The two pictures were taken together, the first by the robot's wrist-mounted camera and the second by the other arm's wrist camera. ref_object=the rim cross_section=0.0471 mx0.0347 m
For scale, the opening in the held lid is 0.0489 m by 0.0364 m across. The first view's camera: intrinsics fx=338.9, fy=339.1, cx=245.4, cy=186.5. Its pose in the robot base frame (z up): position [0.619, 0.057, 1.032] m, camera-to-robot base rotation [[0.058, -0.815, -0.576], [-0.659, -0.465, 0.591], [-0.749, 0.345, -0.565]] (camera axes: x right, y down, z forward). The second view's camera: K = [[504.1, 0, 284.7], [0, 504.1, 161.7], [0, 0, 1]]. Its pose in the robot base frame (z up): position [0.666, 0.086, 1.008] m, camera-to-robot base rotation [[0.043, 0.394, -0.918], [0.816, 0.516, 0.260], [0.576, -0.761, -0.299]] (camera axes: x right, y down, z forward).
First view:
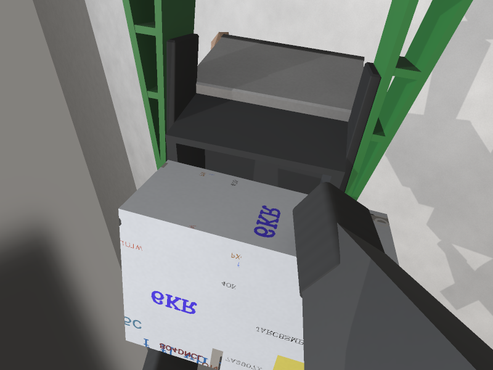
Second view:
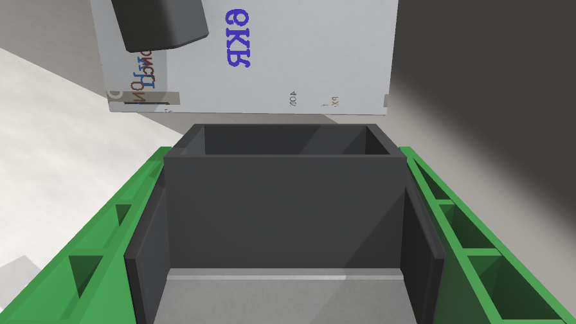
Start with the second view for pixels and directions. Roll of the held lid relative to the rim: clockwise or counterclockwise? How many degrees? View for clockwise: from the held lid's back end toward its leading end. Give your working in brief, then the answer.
Across its leading end, its midline runs from (139, 78) to (373, 80)
Matched to the rim, that would run from (138, 79) to (372, 79)
So it's rolled about 2° clockwise
So: clockwise, 2°

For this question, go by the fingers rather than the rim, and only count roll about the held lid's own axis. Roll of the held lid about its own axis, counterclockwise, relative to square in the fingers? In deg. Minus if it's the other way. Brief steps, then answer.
Across its leading end, its midline runs from (139, 78) to (373, 80)
Square in the fingers, that would run from (166, 62) to (365, 100)
So it's rolled about 28° counterclockwise
So: +28

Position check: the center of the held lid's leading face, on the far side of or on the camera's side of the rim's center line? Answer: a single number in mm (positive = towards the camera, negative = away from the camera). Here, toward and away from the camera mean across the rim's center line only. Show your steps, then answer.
The second view: leading end at (255, 79), rim at (285, 138)
The first view: leading end at (258, 249), rim at (247, 200)
Let g be the gap along the axis, d the offset away from the second view's camera, and s the offset to the right in the second view
s ≈ -6.6 mm
In the second view it looks 13.4 mm out along the axis: 0.98 g + 0.21 d + 0.01 s = 13.4
In the first view it looks 11.6 mm out along the axis: 0.73 g + 0.67 d + 0.13 s = 11.6
Solving: g = 12.7 mm, d = 4.7 mm
So: -4.7

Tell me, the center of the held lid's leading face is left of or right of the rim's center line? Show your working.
Leading end at (255, 79), rim at (285, 138)
Gap along the axis ≈ 12.7 mm
Pushed straight on, it lands at (256, 133)
Its miss has a component of 28.6 px left
Scale that way ≈ 4.33 px/mm
Offset = 28.6 / 4.33 = 6.6 mm
So: left

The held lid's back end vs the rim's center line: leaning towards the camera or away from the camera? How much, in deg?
towards, 13°

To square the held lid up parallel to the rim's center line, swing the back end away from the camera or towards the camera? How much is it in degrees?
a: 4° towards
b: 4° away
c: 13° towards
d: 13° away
d

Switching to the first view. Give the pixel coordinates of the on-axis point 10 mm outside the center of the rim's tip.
(238, 225)

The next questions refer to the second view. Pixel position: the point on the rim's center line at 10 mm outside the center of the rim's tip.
(285, 93)

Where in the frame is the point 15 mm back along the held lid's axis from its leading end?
(253, 12)

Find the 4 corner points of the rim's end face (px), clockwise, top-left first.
(194, 123), (375, 123), (407, 157), (163, 157)

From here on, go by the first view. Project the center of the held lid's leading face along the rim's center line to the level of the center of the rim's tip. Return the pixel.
(268, 215)

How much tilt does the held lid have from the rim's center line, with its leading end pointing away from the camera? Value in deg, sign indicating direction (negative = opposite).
+13

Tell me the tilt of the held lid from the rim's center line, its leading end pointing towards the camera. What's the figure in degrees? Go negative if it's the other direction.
-13
